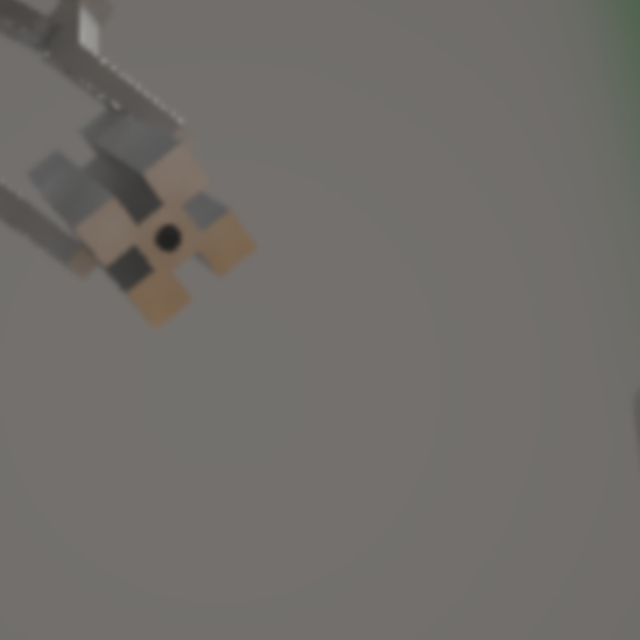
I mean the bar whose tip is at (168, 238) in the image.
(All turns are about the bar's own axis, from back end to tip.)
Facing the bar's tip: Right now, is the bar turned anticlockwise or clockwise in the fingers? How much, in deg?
Clockwise, 11°
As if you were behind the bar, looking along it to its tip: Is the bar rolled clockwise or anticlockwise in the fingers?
Anticlockwise
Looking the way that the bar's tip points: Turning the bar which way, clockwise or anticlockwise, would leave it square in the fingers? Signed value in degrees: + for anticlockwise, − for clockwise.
-11
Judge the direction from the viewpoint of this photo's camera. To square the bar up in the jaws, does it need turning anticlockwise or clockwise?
Anticlockwise
